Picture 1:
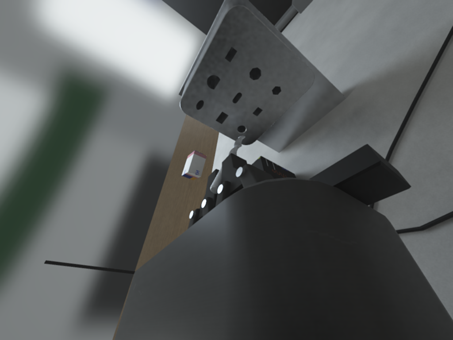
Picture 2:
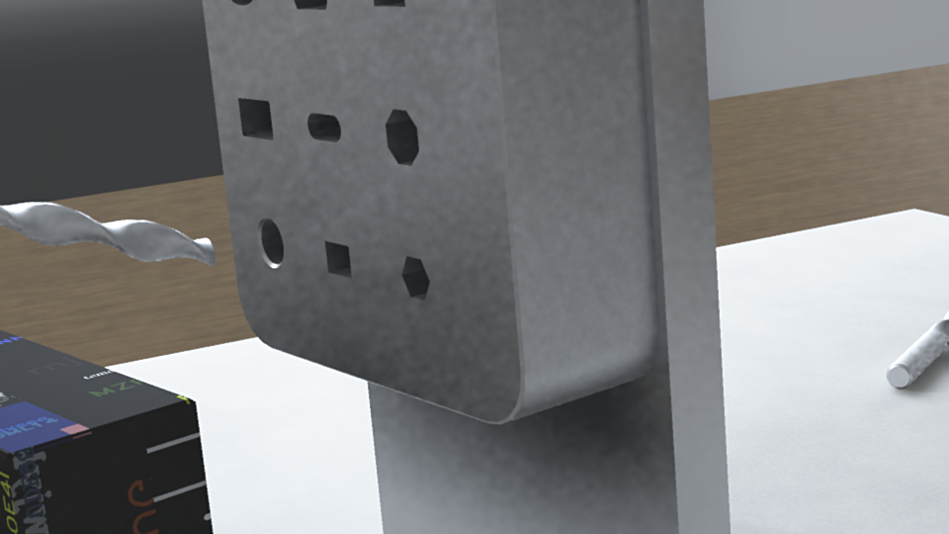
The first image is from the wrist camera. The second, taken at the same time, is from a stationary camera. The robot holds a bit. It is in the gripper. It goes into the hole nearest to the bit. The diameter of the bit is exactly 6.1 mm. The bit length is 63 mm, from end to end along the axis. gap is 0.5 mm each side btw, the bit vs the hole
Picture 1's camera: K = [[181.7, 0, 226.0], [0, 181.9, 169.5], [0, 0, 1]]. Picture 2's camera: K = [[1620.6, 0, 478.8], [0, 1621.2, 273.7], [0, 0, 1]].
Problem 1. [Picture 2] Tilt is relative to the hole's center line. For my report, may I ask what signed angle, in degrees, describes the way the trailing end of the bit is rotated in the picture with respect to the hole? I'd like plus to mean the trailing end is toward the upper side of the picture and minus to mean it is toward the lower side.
+20°
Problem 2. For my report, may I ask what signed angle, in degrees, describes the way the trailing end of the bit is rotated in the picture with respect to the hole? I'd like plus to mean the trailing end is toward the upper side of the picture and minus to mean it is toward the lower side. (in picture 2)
+20°
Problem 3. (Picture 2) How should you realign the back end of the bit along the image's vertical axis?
Tilt it down
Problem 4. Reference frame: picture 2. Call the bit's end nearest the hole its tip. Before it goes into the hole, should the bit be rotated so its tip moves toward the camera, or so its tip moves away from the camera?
It should be rotated so its tip moves toward the camera.
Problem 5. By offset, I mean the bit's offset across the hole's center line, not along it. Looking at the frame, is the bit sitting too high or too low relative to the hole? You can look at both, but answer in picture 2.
Too high
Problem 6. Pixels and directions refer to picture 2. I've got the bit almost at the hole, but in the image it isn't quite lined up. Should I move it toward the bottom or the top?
bottom
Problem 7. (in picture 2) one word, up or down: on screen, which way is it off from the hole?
up
